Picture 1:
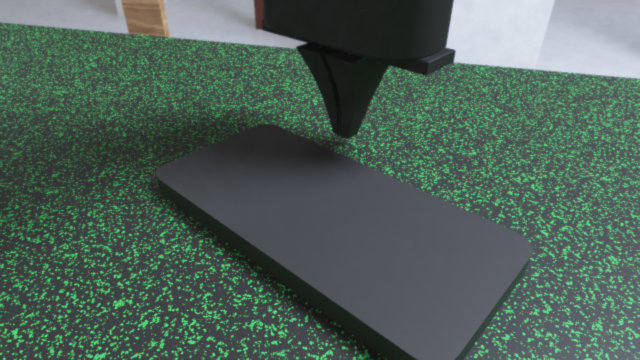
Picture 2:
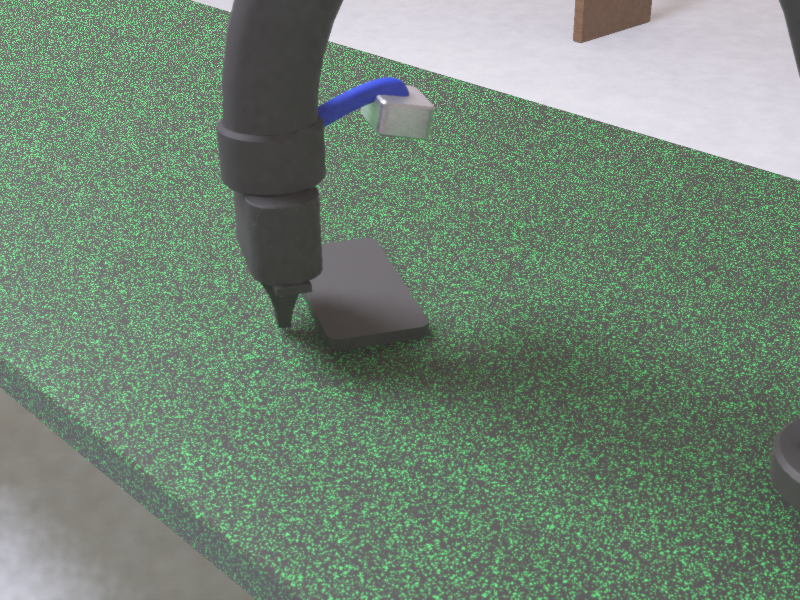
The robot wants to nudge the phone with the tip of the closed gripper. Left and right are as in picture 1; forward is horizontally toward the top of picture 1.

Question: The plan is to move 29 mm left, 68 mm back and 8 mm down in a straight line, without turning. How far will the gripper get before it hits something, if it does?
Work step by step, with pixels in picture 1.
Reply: Path of the gripper's tip: [345, 134] to [286, 223]
Height above the table: 5 mm to -4 mm
After 21 mm, a finger hits the phone at [326, 148].
Answer: About 21 mm
